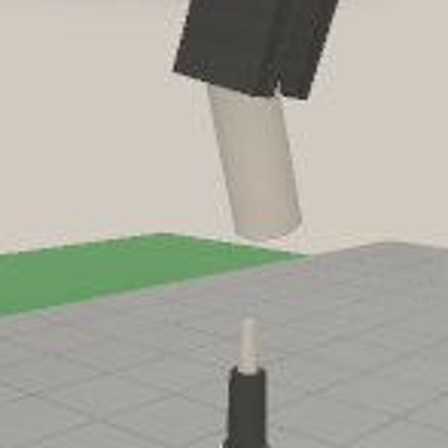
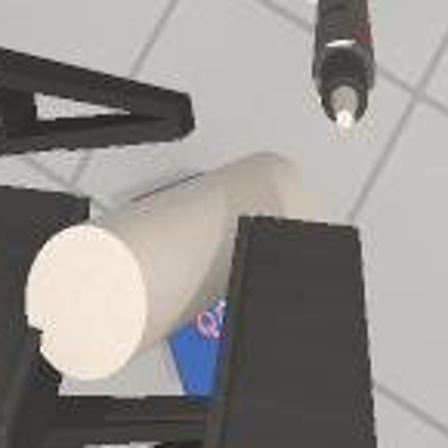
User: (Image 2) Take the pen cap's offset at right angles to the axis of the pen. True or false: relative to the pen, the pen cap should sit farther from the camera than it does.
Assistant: False

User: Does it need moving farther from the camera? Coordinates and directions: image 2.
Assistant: No.

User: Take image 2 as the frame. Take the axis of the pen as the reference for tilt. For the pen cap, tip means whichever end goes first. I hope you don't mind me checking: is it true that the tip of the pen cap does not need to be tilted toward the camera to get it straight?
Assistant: No

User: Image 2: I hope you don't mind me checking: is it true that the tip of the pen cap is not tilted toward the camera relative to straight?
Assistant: Yes

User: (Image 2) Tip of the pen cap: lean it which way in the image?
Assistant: Left

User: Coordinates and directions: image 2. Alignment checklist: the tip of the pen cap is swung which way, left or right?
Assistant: right

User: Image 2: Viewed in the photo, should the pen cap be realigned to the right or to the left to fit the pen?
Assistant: Right
